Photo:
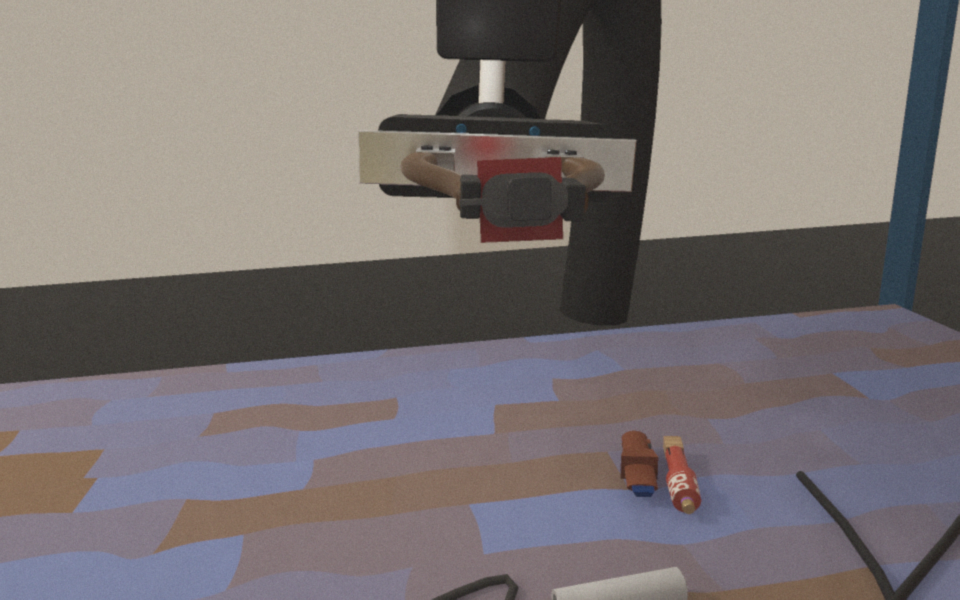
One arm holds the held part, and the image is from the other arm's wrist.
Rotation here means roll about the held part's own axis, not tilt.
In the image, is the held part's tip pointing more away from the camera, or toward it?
toward
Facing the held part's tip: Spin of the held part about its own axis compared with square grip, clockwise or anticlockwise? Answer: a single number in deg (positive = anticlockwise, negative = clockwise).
4
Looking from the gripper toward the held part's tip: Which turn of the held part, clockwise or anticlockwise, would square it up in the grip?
anticlockwise
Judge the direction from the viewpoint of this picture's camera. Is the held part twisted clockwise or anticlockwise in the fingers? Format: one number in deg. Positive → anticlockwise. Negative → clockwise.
4
